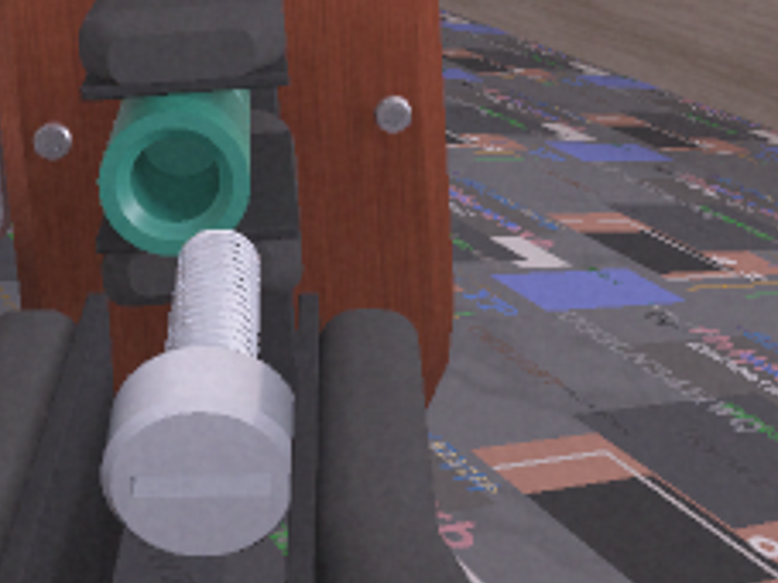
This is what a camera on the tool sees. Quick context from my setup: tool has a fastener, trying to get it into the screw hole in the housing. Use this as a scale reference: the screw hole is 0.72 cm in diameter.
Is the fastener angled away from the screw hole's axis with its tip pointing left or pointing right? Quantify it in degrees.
0°

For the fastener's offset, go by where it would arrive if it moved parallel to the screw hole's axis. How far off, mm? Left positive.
-3.9 mm

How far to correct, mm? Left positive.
3.9 mm

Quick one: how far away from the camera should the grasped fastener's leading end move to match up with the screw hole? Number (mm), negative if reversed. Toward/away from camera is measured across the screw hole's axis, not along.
-1.8

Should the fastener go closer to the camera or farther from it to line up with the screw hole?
Closer

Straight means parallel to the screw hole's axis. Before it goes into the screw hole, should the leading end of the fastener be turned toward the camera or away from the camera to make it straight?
away

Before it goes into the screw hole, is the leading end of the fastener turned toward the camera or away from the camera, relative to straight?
toward

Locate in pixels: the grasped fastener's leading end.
(218, 262)

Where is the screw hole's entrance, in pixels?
(174, 184)

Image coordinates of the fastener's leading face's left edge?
(178, 258)

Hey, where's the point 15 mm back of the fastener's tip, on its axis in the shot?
(207, 400)

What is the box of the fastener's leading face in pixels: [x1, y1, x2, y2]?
[179, 227, 258, 296]

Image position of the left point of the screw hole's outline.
(129, 180)

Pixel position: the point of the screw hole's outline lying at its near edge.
(179, 141)

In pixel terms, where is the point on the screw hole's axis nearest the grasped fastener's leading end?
(166, 233)

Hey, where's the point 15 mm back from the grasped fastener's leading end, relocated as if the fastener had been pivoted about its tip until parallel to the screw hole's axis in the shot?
(213, 360)

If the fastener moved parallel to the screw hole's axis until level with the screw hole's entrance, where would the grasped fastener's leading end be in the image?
(221, 210)
